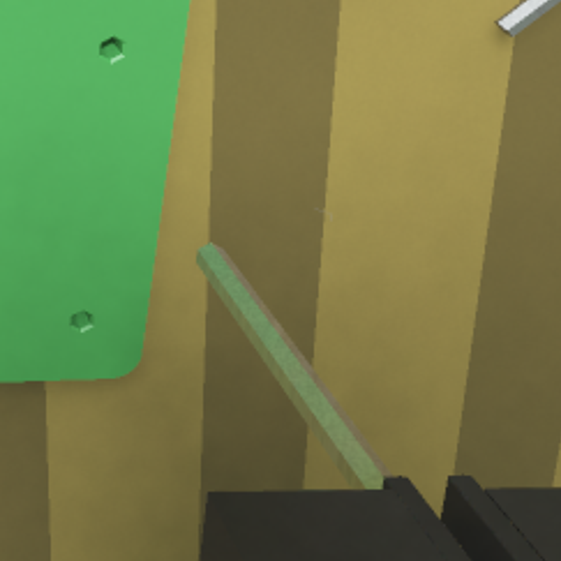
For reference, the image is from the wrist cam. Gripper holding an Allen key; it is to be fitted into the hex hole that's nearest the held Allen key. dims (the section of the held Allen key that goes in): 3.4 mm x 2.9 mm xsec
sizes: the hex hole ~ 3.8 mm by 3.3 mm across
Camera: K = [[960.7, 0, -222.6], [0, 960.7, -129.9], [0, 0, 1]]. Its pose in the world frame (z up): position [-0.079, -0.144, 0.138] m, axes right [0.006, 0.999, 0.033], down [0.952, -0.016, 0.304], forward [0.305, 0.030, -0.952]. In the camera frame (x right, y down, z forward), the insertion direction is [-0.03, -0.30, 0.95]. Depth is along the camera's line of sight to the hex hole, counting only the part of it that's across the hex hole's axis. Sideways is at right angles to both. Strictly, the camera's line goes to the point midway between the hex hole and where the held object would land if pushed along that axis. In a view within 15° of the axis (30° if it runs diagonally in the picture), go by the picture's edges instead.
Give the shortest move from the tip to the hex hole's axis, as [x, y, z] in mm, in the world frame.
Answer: [-3.3, 4.0, 0.0]
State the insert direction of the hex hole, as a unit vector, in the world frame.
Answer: [0.00, 0.00, -1.00]
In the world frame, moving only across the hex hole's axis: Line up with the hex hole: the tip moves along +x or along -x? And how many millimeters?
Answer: -x, 3.3 mm
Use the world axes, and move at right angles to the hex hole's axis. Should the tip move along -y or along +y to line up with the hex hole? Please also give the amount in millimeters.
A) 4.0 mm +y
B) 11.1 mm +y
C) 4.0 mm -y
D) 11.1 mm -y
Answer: A
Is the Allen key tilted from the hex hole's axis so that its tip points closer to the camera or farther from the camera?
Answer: Farther
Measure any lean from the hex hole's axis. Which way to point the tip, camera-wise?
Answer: Toward the camera.
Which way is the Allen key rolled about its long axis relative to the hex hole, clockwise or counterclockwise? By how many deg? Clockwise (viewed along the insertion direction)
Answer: Can't tell exactly from this view: somewhere between 22 degrees clockwise and 7 degrees counterclockwise. I'd look again from closer, or from another side.
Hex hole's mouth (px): (112, 49)
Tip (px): (208, 254)
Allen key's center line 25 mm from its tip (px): (335, 431)
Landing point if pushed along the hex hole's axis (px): (84, 69)
